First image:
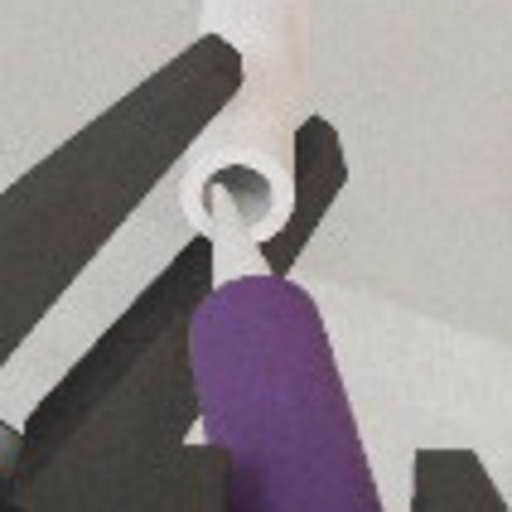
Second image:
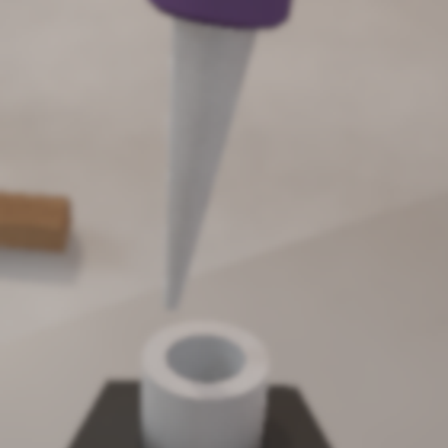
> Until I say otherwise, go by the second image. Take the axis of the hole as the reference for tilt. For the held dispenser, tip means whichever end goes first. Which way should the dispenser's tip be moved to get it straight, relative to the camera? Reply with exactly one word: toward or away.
away

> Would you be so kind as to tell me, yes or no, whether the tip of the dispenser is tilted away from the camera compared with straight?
No

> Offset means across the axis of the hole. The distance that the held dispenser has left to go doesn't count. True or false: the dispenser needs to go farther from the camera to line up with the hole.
False

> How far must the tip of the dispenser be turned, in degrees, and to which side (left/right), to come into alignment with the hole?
7 degrees, right

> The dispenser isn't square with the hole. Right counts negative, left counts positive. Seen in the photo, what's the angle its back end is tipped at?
-7°

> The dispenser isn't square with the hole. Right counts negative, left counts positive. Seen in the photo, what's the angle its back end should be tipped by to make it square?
7°

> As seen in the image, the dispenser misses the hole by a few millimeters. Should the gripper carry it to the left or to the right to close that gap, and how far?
To the right, 4 mm

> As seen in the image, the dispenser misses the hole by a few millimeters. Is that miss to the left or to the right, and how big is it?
To the left, 4 mm
